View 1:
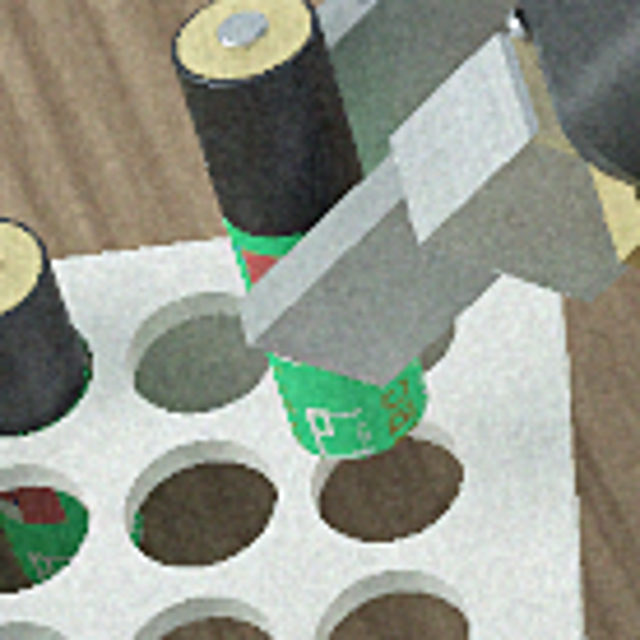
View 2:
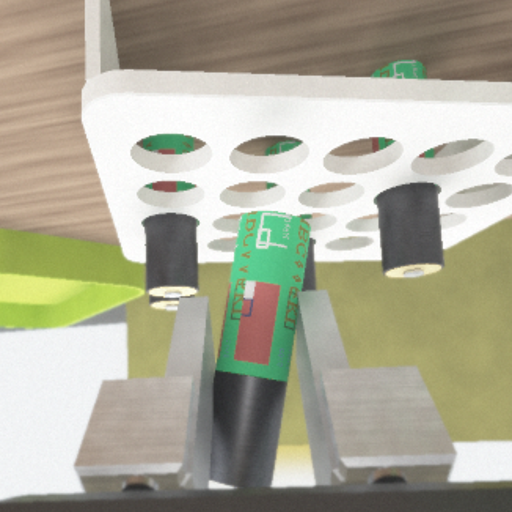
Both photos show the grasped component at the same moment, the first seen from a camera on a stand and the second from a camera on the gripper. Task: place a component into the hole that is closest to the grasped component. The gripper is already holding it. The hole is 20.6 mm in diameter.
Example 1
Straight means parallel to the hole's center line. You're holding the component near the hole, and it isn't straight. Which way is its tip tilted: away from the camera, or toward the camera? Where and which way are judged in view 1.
toward
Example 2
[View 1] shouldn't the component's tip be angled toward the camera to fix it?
no
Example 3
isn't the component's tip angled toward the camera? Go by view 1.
yes
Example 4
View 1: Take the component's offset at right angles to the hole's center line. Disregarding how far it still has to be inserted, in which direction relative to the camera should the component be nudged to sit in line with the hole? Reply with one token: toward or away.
away
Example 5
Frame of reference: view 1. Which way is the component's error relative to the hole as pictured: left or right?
Left
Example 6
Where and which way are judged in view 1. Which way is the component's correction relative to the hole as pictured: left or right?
Right
